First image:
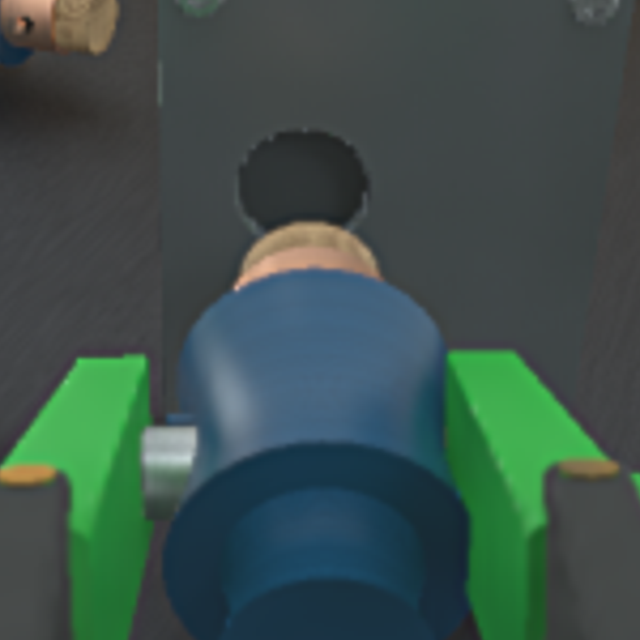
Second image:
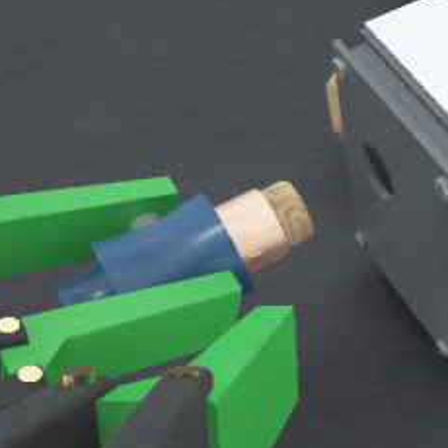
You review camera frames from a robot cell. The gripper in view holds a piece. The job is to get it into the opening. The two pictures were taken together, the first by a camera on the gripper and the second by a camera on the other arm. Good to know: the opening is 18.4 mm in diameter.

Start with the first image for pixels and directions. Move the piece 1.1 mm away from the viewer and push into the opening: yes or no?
Yes. It's already straight, so go ahead.
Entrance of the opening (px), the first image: [302, 191]
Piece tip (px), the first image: [309, 281]
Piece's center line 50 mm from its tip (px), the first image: [320, 540]
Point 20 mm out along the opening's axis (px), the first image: [305, 263]
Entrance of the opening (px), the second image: [376, 171]
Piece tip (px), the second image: [298, 207]
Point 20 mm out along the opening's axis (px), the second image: [317, 200]
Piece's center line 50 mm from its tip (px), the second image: [133, 288]
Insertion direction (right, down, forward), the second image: [0.83, -0.45, 0.32]
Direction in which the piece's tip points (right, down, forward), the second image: [0.83, -0.46, 0.32]
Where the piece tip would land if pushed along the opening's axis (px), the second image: [376, 169]
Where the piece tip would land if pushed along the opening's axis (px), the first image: [305, 184]
